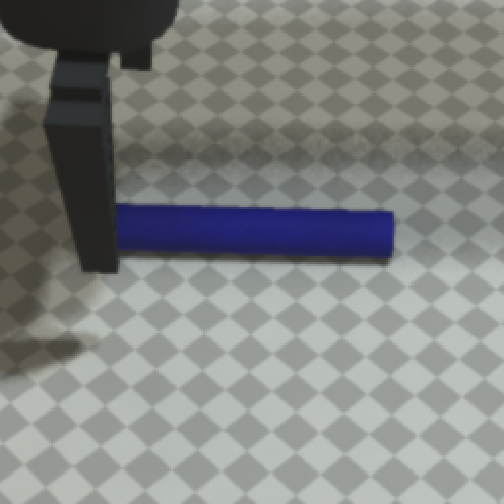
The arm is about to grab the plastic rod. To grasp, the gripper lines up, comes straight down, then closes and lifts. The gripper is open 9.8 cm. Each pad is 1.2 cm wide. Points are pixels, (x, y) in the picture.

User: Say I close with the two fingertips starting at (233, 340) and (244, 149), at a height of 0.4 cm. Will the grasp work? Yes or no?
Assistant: Yes
